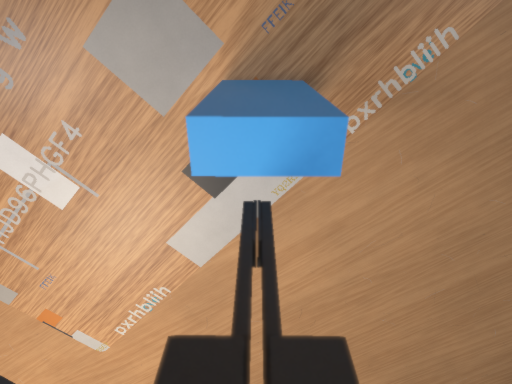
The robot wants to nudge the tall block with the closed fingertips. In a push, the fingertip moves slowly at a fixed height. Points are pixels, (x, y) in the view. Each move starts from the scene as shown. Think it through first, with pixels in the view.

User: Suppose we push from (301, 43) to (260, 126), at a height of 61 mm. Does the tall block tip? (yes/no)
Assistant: Center of mass: (263, 113)
The push is 61 mm up, and the edge of the base is 11 mm past the center of mass.
Tipping takes table friction over about 0.2, and most tables have more.
Answer: yes

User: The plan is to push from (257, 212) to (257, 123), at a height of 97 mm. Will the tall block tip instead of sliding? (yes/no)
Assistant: Center of mass: (263, 113)
The push is 97 mm up, and the edge of the base is 10 mm past the center of mass.
Tipping takes table friction over about 0.1, and most tables have more.
Answer: yes
